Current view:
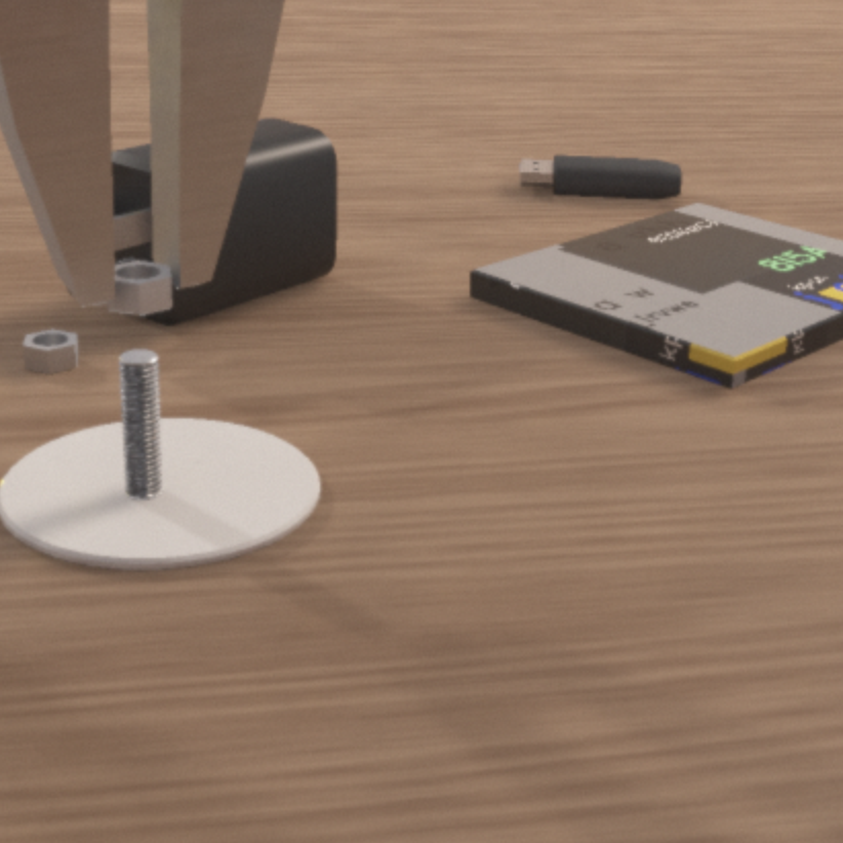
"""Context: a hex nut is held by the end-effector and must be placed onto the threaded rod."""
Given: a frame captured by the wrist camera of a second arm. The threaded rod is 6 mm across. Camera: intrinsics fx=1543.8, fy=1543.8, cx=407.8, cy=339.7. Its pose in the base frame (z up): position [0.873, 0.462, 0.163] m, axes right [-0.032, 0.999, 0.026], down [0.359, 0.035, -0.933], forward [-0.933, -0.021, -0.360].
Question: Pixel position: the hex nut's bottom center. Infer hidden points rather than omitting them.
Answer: (139, 303)

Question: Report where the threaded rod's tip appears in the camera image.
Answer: (138, 356)

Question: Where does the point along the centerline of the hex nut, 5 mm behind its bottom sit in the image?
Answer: (138, 272)

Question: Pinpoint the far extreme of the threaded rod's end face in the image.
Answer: (138, 349)

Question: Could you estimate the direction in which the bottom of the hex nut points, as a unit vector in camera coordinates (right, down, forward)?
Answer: [-0.03, 0.93, 0.36]

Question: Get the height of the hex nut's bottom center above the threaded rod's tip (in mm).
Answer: 7 mm

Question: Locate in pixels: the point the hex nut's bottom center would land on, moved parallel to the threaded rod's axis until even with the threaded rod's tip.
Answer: (141, 345)

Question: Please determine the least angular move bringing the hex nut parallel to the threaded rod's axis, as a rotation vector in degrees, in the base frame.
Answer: [0, 0, 0]

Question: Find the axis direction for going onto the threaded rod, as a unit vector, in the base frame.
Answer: [0.00, 0.00, -1.00]

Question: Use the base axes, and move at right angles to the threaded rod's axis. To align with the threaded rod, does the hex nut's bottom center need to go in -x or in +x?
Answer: +x

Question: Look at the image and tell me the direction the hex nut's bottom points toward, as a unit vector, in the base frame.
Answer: [0.00, 0.00, -1.00]

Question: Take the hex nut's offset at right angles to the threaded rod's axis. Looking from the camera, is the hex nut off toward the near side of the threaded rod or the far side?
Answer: Far side

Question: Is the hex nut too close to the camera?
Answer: No.
